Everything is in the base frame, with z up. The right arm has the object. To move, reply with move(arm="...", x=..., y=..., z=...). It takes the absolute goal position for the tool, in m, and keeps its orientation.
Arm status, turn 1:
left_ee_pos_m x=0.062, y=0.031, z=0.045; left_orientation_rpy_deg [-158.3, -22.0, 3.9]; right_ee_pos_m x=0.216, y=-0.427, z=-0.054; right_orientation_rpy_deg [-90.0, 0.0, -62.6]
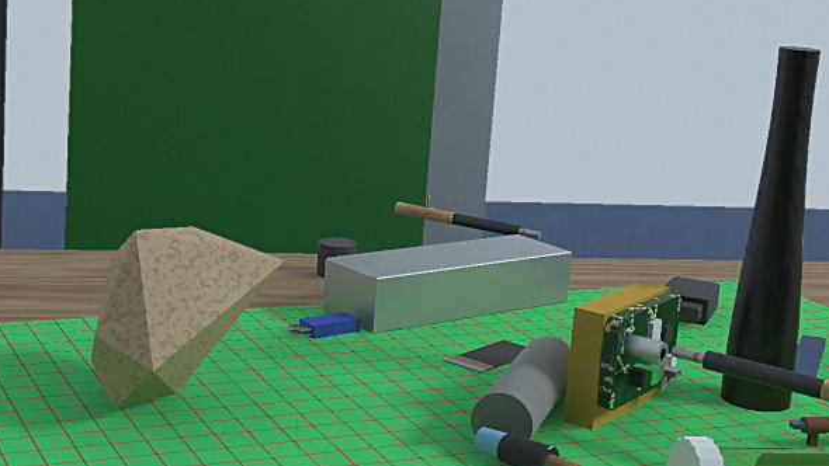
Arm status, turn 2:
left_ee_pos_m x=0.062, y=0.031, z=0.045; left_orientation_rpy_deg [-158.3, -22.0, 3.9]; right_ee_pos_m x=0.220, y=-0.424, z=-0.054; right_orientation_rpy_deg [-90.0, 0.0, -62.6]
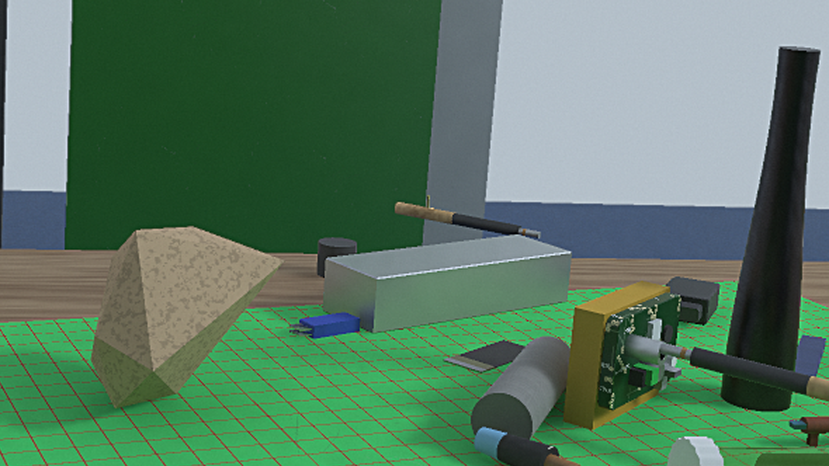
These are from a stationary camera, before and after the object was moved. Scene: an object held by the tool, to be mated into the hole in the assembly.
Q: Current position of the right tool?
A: x=0.220, y=-0.424, z=-0.054
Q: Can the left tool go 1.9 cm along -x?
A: move(arm="left", x=0.043, y=0.031, z=0.045)
